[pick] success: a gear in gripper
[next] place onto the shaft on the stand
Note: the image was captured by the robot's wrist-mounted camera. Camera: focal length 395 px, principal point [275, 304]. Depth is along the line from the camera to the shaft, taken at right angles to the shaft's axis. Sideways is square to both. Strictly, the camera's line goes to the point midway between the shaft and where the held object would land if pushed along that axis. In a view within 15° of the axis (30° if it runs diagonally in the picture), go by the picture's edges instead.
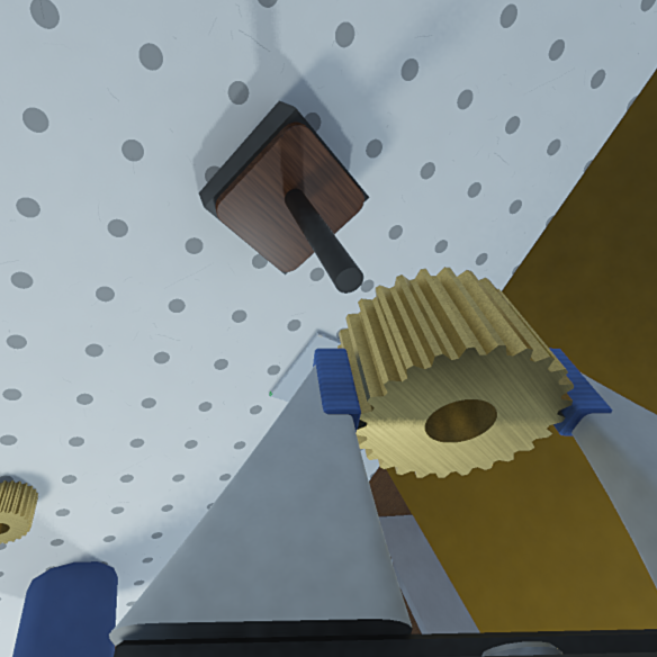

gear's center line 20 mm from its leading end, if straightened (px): [479, 413]
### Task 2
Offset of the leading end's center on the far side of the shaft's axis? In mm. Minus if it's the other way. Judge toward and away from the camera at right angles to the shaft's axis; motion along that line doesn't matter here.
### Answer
-8.3
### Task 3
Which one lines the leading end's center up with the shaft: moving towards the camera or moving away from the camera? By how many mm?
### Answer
away, 8.3 mm
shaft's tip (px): [349, 280]
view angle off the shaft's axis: 40°
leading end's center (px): [420, 338]
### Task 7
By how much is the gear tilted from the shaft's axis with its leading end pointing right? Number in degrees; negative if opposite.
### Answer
9
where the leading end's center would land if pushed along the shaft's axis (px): [353, 251]
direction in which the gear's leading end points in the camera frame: [-0.02, -0.60, 0.80]
